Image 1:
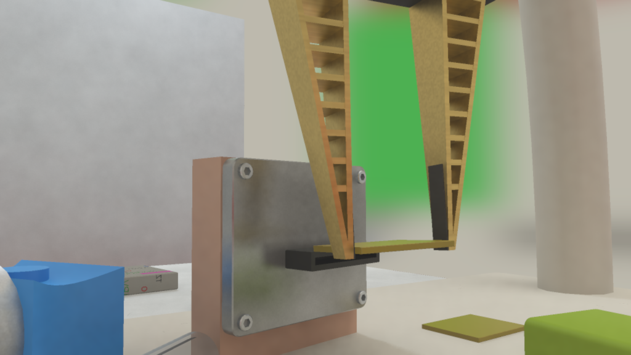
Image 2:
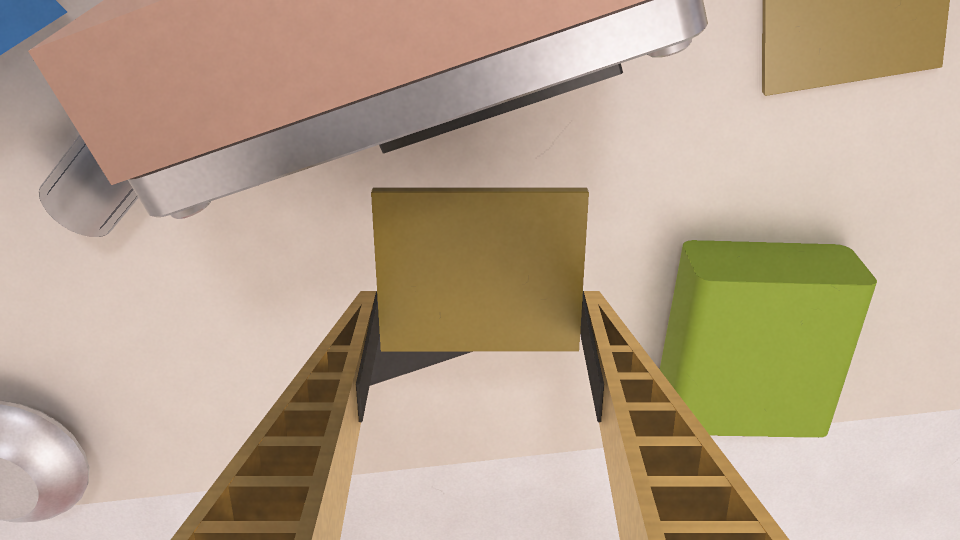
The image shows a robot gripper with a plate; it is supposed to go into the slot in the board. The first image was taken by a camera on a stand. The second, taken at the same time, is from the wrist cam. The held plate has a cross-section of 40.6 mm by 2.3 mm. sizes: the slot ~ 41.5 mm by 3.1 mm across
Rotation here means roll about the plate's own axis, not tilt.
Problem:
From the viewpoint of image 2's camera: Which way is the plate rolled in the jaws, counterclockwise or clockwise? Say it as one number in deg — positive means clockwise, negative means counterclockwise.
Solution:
0
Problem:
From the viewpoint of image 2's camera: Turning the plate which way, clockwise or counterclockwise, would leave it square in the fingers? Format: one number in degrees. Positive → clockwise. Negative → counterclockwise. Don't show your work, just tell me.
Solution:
0
